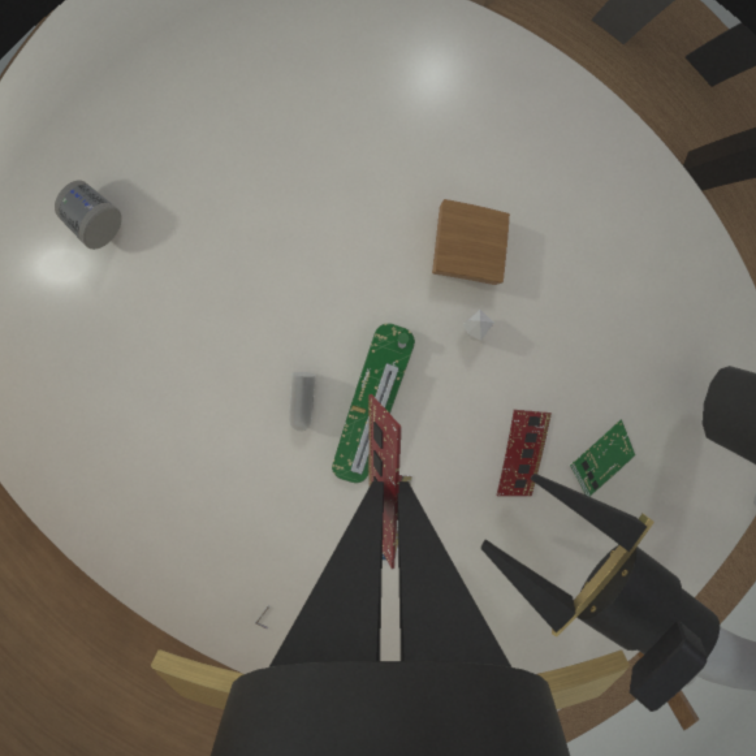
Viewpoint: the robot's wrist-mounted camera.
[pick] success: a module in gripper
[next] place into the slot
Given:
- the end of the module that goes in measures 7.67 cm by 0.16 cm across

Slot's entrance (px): (373, 422)
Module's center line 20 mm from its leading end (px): (383, 490)
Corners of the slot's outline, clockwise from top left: (389, 372), (391, 373), (359, 467), (356, 467)
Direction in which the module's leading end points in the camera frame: [-0.35, -0.40, 0.84]
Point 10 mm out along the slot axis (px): (373, 426)
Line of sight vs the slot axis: 17°
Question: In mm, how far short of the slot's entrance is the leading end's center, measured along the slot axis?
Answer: Hard to tell at this size: roughly 65 to 89 mm. A closer look would settle it.
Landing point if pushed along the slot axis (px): (373, 422)
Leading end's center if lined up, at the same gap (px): (370, 467)
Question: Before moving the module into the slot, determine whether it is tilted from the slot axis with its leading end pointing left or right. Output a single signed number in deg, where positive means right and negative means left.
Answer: -20
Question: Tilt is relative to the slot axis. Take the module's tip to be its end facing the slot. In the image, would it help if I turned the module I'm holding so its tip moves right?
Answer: Yes
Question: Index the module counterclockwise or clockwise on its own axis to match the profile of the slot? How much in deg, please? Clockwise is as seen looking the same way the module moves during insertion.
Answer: 19° clockwise
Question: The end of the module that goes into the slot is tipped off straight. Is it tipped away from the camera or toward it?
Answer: toward
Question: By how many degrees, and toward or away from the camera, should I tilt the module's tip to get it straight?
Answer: 6 degrees, away from the camera.
